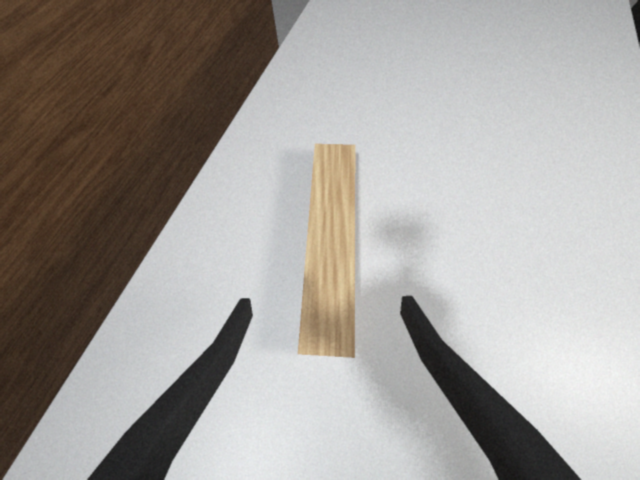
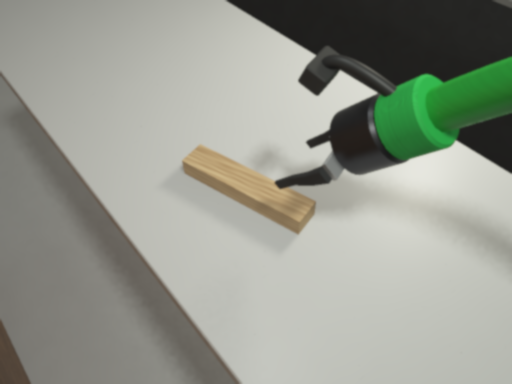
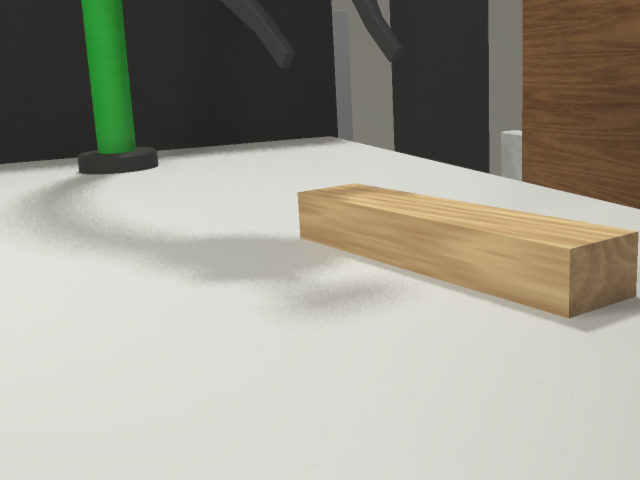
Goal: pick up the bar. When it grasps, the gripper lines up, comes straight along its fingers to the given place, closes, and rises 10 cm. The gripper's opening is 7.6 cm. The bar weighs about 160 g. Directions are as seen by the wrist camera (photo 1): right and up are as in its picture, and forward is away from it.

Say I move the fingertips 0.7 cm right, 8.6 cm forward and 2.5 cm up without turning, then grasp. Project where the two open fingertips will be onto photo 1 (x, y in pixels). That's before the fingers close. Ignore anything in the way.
[286, 251] and [376, 250]

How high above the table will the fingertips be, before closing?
4.0 cm

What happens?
The fingers miss it, and close on air.
